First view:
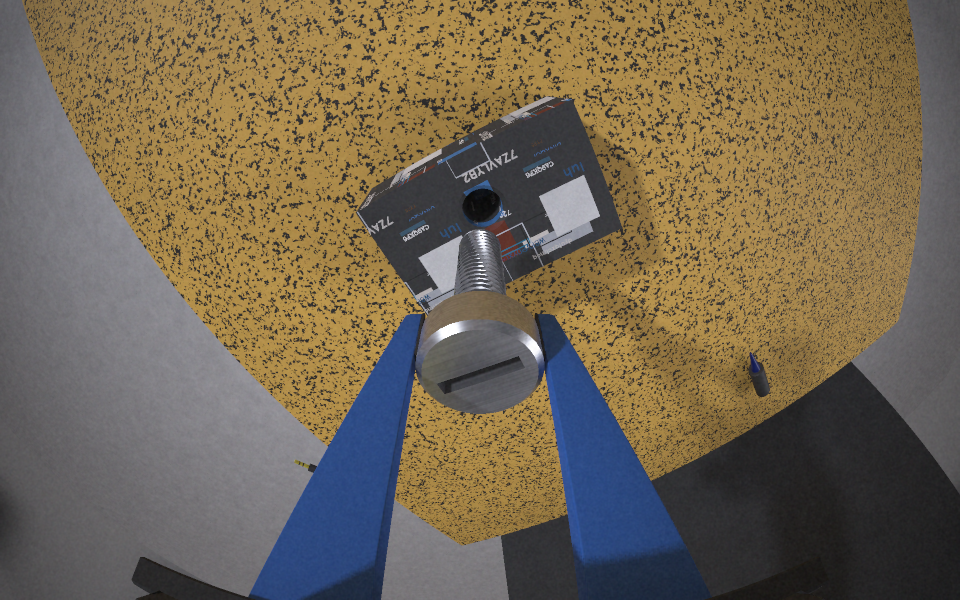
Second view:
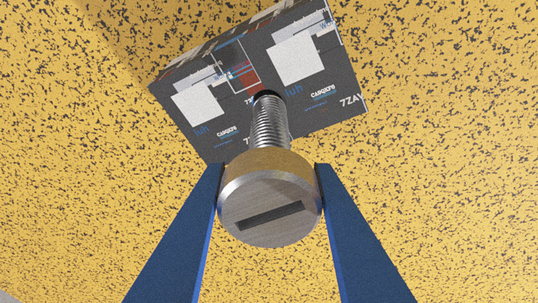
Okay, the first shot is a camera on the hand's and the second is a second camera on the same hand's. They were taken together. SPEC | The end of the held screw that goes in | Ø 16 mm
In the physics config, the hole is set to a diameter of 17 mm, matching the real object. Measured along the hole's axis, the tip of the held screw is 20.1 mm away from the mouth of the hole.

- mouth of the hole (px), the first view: [482, 209]
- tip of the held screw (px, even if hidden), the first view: [480, 247]
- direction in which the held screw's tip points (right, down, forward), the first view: [0.00, -0.55, 0.84]
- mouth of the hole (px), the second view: [267, 105]
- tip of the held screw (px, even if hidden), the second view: [269, 109]
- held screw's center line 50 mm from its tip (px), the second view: [269, 176]
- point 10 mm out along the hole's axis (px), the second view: [265, 114]
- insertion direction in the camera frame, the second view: [0.08, -0.58, 0.81]
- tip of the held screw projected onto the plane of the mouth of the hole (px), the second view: [272, 91]
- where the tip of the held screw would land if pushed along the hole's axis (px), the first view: [476, 228]
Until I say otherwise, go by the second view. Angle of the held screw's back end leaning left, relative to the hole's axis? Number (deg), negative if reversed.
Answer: -4.1
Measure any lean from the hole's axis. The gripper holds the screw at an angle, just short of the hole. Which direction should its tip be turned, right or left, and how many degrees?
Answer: Right, 4.1 degrees
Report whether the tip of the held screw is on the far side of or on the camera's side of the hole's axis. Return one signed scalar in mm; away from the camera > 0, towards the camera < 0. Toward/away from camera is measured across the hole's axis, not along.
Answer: -9
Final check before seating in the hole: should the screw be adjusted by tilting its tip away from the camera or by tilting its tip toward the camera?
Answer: It should be adjusted by tilting its tip 2.9° toward the camera.
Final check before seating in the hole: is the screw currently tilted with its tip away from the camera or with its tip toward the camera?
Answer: It is tilted with its tip 2.9° away from the camera.
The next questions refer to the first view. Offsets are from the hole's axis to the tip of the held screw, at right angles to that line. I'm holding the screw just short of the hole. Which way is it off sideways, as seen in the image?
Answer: Left.
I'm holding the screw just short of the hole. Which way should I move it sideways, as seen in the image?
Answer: Right.
